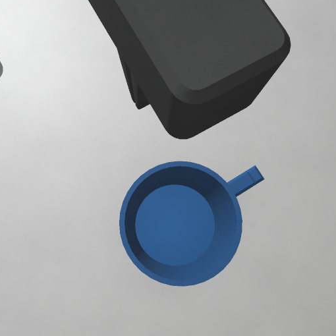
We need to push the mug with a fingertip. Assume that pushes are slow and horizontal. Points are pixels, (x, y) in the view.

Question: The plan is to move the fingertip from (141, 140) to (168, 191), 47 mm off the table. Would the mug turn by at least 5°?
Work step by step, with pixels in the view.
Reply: In the view, it goes mostly down.
The center of mass is at (183, 219).
The push's line passes through the center of mass.
Pushing down, through the center of mass, slides it with almost no turn.
Answer: No
